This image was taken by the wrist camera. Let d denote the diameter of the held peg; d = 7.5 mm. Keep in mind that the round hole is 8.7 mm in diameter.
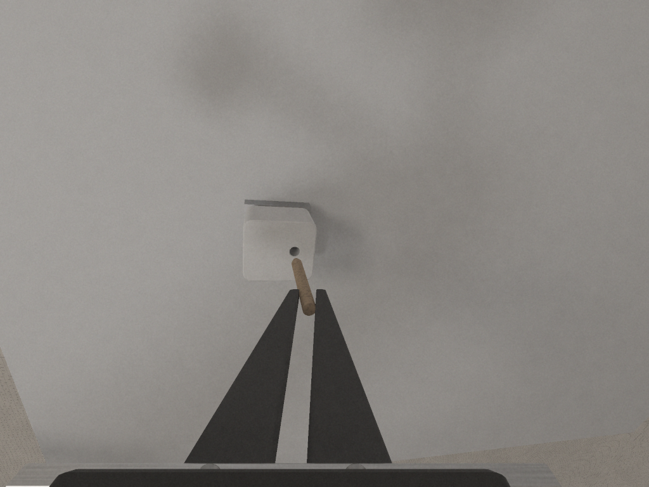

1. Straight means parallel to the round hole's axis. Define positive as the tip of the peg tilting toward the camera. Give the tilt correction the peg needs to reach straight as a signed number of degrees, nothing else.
2

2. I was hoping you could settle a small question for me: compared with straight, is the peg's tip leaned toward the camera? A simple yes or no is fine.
No

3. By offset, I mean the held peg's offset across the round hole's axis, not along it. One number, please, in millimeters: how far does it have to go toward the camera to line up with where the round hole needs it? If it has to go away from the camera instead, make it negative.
-7.3 mm

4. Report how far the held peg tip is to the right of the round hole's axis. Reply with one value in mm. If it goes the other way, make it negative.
-0.9

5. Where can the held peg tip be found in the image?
x=296, y=261

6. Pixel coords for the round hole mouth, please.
x=294, y=251

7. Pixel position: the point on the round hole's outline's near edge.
x=293, y=247

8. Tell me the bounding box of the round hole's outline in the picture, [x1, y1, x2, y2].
[289, 247, 299, 256]

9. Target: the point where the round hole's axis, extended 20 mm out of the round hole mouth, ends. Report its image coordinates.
x=297, y=262

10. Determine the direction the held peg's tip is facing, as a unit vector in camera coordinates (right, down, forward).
[-0.20, -0.34, 0.92]

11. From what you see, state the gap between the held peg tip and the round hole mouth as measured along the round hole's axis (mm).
31.8 mm

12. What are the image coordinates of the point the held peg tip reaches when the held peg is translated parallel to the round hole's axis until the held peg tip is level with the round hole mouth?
x=291, y=244
